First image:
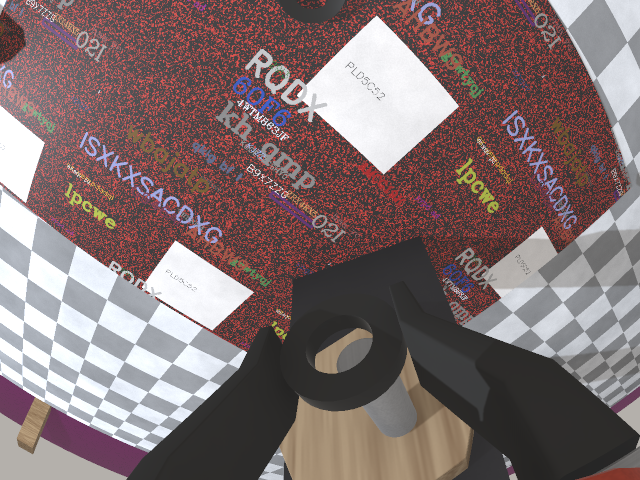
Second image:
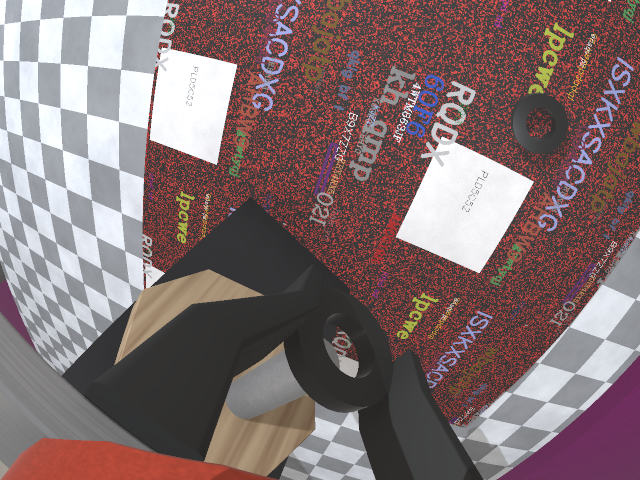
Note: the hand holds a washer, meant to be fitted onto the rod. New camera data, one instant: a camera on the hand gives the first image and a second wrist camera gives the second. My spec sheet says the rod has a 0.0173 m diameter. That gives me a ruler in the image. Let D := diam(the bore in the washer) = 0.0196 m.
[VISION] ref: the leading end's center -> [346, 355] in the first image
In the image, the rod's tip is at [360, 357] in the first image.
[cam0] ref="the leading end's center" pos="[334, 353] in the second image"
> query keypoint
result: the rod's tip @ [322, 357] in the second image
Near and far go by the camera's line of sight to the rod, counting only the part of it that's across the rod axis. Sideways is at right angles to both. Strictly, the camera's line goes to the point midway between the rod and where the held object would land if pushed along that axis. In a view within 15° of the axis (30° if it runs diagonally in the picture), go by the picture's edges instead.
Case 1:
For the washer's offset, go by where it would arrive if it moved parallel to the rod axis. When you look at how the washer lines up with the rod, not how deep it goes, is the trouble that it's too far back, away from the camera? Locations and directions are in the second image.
No
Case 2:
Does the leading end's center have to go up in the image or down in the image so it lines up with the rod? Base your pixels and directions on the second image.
Up
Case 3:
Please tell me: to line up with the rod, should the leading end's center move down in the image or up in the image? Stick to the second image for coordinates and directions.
Up
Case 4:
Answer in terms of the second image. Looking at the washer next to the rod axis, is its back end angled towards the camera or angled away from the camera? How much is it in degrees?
Towards, 1°
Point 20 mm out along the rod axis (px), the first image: [338, 318]
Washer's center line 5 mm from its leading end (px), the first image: [340, 346]
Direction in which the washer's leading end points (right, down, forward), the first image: [0.38, 0.74, 0.55]
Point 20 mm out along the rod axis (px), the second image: [367, 330]
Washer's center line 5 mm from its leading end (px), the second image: [346, 346]
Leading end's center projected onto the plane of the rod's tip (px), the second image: [313, 364]
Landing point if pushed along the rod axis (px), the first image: [356, 371]
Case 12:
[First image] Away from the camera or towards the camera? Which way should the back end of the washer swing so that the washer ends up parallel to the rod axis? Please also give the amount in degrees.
Away, 2°
